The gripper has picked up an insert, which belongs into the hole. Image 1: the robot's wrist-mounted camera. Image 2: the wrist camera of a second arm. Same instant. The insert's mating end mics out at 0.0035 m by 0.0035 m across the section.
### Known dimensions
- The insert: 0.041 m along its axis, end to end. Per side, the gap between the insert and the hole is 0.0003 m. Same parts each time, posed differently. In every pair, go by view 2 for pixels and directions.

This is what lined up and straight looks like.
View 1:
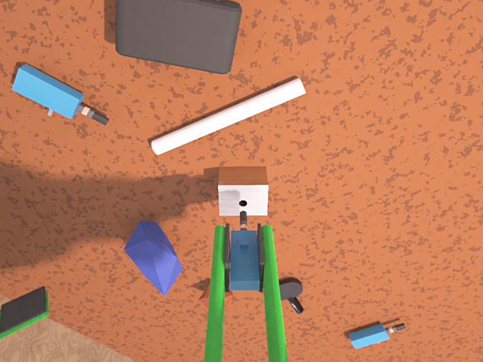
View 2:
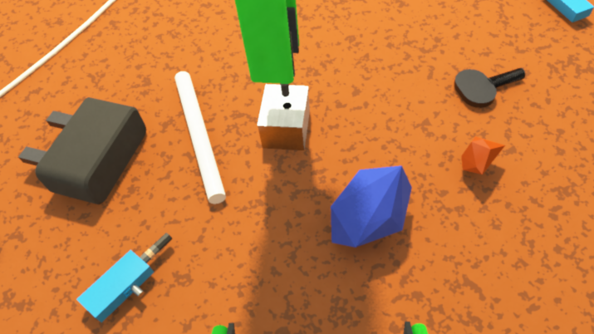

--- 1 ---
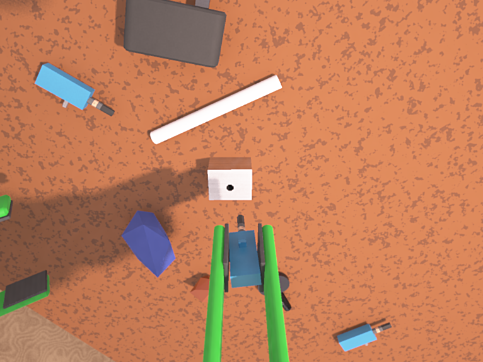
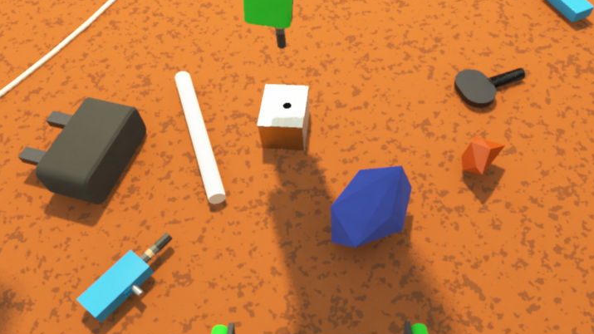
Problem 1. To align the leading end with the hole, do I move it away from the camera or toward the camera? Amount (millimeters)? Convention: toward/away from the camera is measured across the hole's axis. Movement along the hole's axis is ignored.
toward, 5.7 mm

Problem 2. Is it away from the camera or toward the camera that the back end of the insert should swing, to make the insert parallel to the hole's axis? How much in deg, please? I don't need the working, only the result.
toward, 3°

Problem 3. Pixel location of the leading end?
(281, 45)

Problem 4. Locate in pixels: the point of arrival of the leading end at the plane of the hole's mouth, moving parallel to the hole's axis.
(288, 96)

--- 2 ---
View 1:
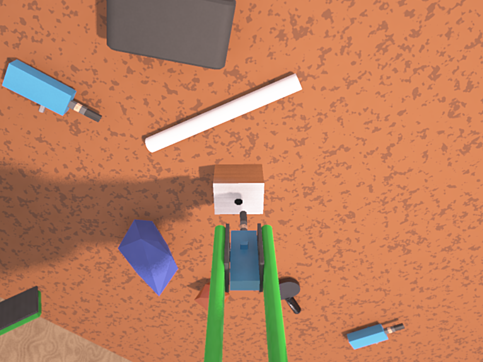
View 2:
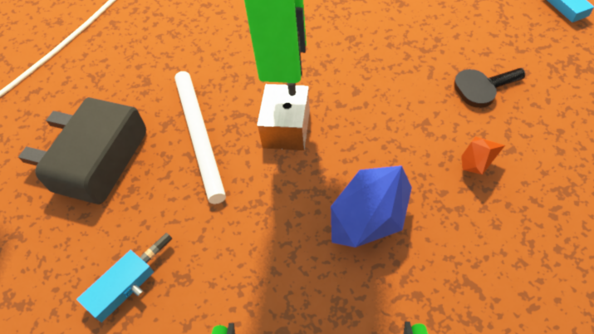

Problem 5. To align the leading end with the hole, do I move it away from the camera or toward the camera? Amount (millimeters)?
toward, 1.7 mm

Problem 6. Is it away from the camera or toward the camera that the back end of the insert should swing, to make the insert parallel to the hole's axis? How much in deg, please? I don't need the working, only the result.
0°

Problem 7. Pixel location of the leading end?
(292, 93)

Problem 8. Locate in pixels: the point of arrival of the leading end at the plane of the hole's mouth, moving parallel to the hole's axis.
(293, 102)

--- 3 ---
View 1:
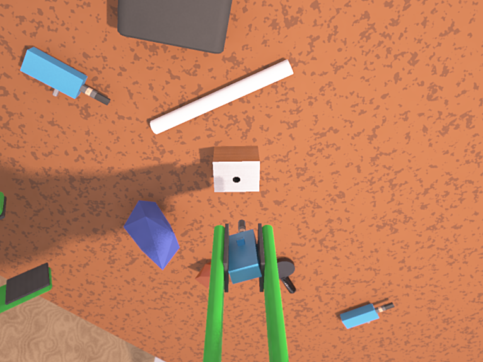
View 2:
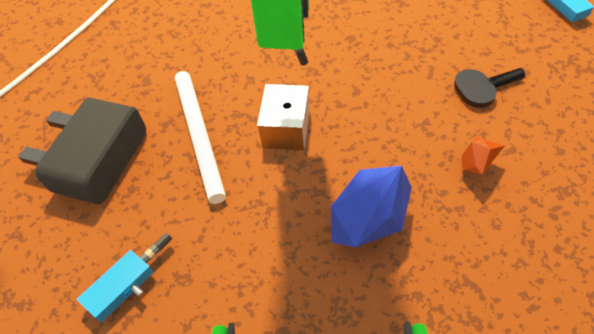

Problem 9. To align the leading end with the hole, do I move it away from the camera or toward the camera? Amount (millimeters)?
toward, 0.5 mm

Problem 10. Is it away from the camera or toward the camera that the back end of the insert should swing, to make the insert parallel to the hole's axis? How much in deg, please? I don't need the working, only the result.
toward, 4°

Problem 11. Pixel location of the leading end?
(304, 62)

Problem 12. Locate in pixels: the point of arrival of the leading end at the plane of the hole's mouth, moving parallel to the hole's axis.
(307, 102)

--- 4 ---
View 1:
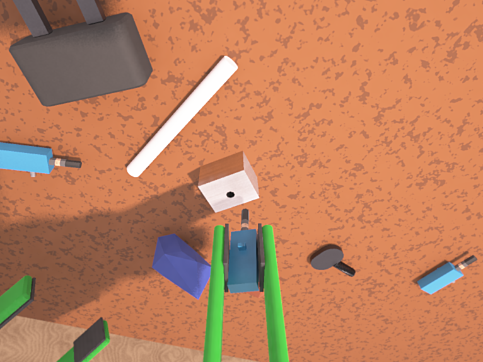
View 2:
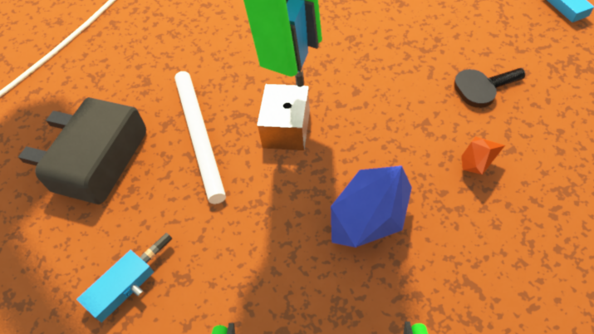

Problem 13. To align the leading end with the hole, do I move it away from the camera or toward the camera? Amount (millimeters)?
toward, 3.9 mm

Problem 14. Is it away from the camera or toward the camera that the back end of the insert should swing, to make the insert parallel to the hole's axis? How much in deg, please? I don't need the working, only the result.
away, 4°

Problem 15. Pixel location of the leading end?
(300, 84)

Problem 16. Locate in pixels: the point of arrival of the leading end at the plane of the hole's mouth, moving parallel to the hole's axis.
(301, 97)
